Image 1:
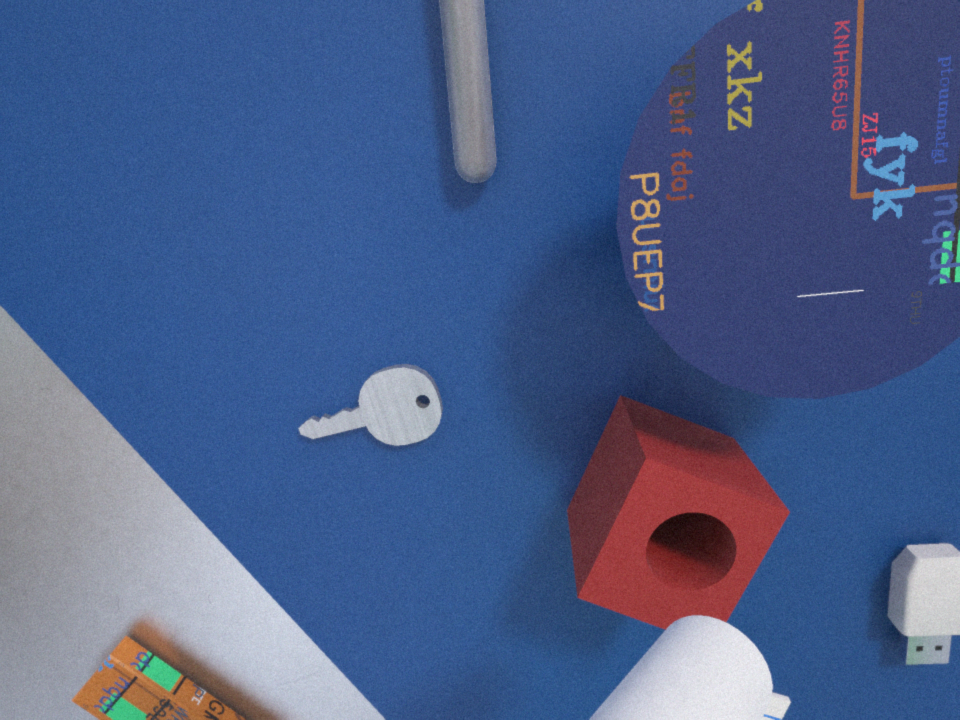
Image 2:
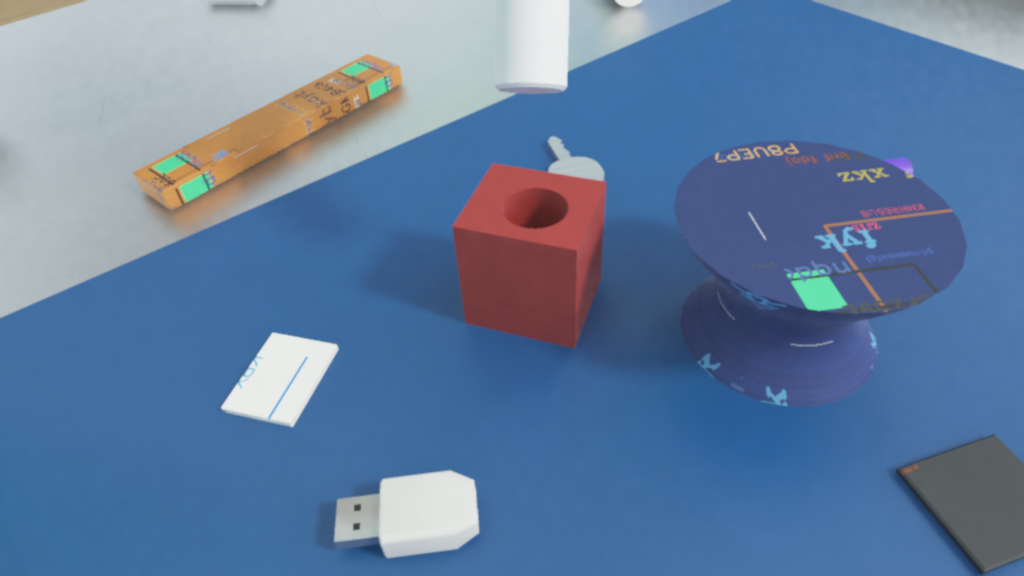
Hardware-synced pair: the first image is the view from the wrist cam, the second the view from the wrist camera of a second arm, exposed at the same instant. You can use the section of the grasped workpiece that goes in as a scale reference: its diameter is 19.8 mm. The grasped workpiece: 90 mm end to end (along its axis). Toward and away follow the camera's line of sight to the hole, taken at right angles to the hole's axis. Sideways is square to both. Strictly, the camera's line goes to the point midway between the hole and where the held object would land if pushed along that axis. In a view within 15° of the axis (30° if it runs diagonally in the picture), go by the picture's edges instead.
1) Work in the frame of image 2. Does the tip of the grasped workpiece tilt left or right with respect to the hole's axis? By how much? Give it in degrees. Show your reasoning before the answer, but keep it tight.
Tip at (530, 90)
20 mm back along its center line: (531, 13)
If it were straight, that would be at (528, 18)
The difference has a component of 3.9 px right
At about 3.85 px/mm, that's 3.9 / 3.85 = 1.0 mm
Its tail end leans asin(1.0 / 20) = 3° that way, so its tip points left
=> Left, 3°
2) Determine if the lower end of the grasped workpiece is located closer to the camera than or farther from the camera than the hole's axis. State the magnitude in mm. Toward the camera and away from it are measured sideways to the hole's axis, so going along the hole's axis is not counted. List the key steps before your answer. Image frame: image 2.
Image 2: tip at (530, 90), hole at (535, 207)
Image 1: tip at (715, 666), hole at (690, 552)
Let g be the gap along the axis, d the offset away from image 2's camera, and s the offset to the right in image 2
s ≈ -0.4 mm
In image 2 it looks 31.8 mm out along the axis: 0.79 g + 0.61 d = 31.8
In image 1 it looks -3.9 mm across the axis (right is positive): -0.9 d + 0.44 s = -3.9
Solving: g = 37.1 mm, d = 4.1 mm
=> Farther, 4.1 mm
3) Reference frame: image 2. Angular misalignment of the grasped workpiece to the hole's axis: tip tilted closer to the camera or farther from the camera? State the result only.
Closer
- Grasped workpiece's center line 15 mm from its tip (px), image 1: (682, 714)
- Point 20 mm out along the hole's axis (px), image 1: (714, 606)
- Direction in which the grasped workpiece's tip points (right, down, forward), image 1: [0.61, -0.16, 0.78]
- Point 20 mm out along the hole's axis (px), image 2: (533, 151)
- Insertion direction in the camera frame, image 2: [0.05, 0.72, 0.70]
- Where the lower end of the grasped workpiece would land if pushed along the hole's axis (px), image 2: (533, 199)
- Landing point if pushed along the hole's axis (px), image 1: (672, 552)
